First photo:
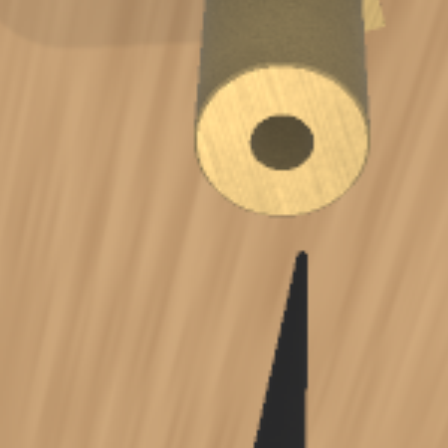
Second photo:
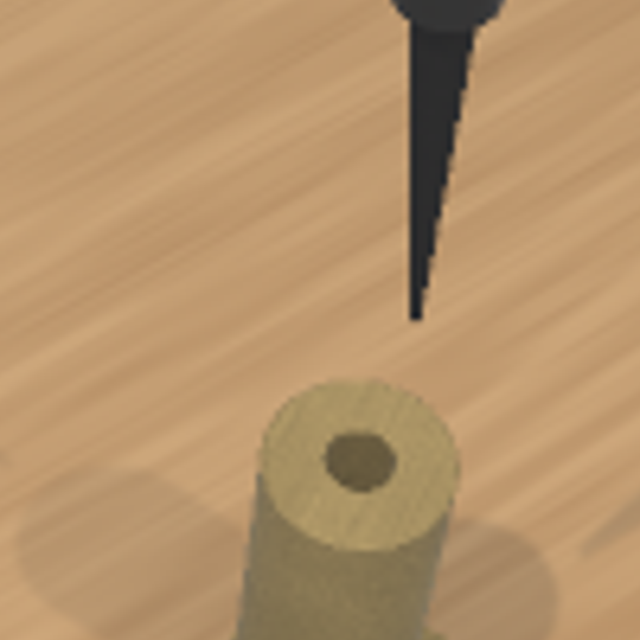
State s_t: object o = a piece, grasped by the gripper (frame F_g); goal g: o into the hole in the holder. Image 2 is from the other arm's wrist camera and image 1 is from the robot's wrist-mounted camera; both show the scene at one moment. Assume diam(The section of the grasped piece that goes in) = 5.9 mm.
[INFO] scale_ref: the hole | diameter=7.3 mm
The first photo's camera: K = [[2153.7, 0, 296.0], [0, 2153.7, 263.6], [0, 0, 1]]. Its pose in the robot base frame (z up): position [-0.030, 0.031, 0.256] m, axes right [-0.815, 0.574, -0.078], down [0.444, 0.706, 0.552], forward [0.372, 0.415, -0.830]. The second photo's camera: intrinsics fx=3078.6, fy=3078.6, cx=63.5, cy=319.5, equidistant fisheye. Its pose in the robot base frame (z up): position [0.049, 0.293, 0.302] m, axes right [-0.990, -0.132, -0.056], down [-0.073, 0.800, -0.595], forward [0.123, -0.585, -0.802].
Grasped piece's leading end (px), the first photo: (302,256)
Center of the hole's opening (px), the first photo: (282,142)
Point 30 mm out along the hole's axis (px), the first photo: (280,287)
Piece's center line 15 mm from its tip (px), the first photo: (292,338)
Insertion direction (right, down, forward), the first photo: [0.00, -0.54, 0.84]
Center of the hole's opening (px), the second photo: (360,461)
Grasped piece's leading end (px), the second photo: (415,317)
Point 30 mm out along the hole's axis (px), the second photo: (391,288)
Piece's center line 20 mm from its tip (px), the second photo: (428,179)
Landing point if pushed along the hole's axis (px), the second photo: (386,465)
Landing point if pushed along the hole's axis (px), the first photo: (301,132)

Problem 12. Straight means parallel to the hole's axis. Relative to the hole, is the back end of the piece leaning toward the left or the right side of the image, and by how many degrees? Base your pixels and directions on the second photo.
Toward the left side, 3 degrees

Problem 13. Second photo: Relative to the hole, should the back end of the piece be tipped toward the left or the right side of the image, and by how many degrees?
Toward the right side, 3 degrees

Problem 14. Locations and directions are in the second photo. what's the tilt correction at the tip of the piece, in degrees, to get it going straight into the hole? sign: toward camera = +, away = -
-2°

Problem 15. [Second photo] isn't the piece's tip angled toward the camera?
yes

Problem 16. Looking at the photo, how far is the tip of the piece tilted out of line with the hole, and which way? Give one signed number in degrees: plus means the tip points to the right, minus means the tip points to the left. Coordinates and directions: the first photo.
4°

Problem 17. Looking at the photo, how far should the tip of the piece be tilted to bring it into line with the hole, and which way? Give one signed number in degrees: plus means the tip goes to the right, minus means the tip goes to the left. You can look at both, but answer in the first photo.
-4°
